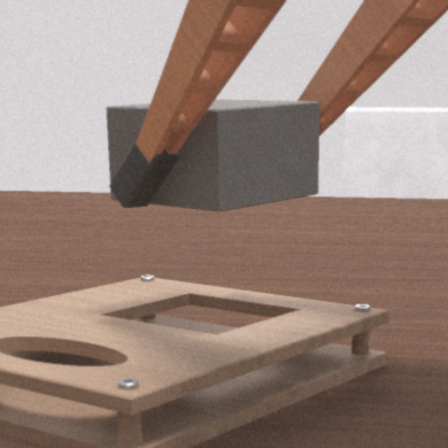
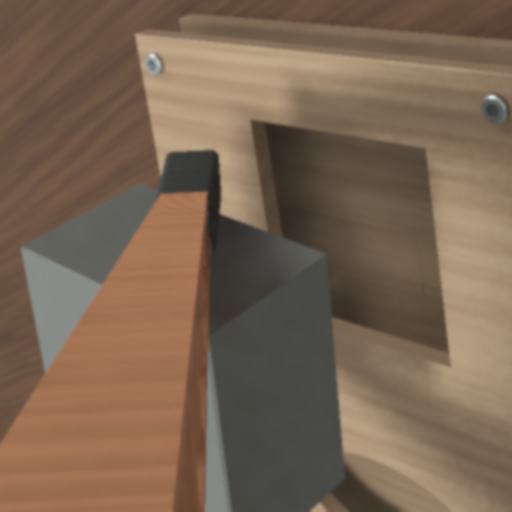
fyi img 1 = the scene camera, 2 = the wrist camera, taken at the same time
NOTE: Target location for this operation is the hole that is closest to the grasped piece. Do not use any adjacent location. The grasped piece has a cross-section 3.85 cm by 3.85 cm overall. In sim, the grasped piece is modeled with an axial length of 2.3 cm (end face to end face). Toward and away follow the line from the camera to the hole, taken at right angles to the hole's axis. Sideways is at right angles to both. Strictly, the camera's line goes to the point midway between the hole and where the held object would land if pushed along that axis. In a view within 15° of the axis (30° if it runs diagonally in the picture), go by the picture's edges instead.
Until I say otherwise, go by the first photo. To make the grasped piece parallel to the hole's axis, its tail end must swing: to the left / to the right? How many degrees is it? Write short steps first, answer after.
Leading end at [215, 197]
20 mm back along its center line: [213, 117]
If it were straight, that would be at [215, 117]
The difference has a component of 1.9 px to the left
At about 3.91 px/mm, that's 1.9 / 3.91 = 0.5 mm
Its tail end leans asin(0.5 / 20) = 1° that way, so its leading end points to the right
Answer: 1° right
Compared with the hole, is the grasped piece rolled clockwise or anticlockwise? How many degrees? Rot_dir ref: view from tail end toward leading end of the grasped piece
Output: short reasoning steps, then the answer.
Across its leading end, its midline runs from [163, 192] to [271, 203]
Matched to the hole, that would run from [158, 192] to [276, 202]
So it's rolled about 6° clockwise
Answer: 6° clockwise
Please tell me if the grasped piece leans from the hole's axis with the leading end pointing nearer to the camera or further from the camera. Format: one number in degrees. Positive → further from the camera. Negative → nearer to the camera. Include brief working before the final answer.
If it were straight, the grasped piece would be seen about 84° from end-on
It's seen about 83° from end-on
Its tail end leans 84 - 83 = 1° nearer to the camera, so its leading end points further from the camera
Answer: 1
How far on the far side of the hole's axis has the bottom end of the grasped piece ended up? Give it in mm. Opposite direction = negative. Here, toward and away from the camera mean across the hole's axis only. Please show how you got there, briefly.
The first photo: leading end at [215, 197], hole at [201, 312]
The second photo: leading end at [241, 325], hole at [346, 238]
Let g be the gap along the axis, d the offset away from the first photo's camera, and s the offset to the right in the first photo
s ≈ 3.5 mm
In the first photo it looks 29.9 mm out along the axis: 0.98 g + 0.2 d = 29.9
In the second photo it looks 2.6 mm across the axis (down is positive): -1.0 d - 0.05 s = 2.6
Solving: g = 31.1 mm, d = -2.8 mm
Answer: -2.8
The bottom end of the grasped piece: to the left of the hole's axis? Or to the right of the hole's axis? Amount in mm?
3.5 mm right
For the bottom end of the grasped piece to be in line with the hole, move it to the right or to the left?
left
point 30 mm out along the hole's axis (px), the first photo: [201, 200]
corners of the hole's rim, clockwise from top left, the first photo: [99, 314], [189, 293], [301, 309], [216, 334]
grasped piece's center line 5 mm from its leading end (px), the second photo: [218, 341]
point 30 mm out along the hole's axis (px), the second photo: [225, 314]
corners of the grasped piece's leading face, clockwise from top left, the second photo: [141, 182], [328, 252], [347, 477], [171, 383]
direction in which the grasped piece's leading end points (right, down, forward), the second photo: [0.65, -0.32, 0.69]
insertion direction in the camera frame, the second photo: [0.65, -0.28, 0.70]
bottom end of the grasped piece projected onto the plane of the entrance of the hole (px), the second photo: [366, 243]
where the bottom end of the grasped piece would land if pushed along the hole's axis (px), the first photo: [214, 314]
